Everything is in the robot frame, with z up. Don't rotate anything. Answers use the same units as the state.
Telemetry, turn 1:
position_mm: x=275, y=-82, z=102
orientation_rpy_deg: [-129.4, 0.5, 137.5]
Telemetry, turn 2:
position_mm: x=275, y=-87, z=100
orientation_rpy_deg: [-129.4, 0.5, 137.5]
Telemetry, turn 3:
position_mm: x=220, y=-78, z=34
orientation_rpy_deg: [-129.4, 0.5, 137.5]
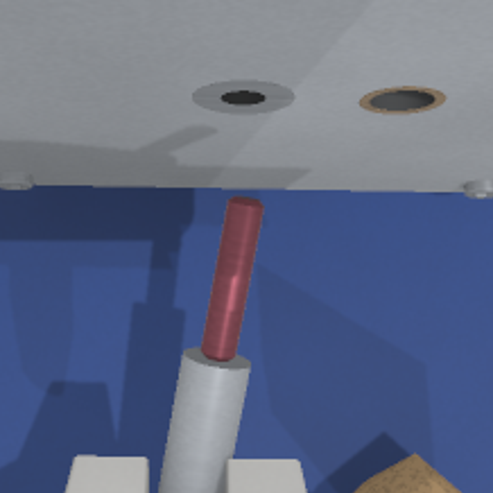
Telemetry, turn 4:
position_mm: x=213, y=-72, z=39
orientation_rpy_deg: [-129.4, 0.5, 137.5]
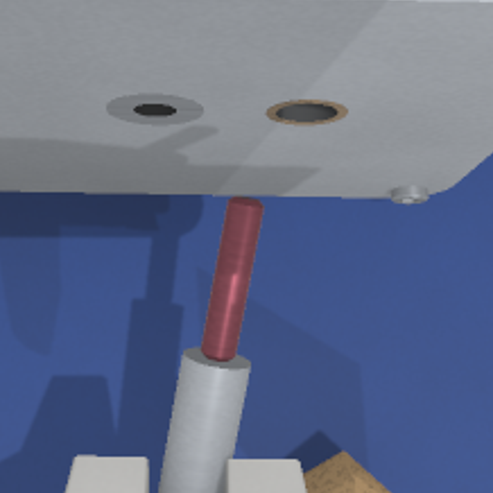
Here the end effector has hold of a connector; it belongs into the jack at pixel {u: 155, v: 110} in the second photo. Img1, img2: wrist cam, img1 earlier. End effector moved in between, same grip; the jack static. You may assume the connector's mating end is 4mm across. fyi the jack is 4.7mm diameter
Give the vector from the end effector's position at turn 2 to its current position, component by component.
x=-62, y=15, z=-61
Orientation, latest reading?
[-129.4, 0.5, 137.5]
